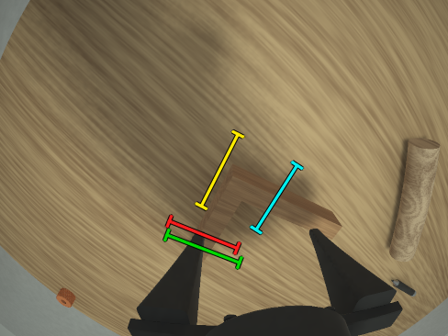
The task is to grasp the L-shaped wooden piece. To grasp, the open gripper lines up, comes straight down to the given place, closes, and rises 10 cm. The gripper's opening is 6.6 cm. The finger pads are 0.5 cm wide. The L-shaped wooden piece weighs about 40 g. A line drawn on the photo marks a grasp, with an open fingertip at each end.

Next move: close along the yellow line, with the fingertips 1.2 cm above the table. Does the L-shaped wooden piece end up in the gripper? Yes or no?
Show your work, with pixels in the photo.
Open fingertips: [201, 206] and [237, 134]
Way in: clear.
Between the pads: nothing. They close 0.5 cm to the side of it.
Answer: No
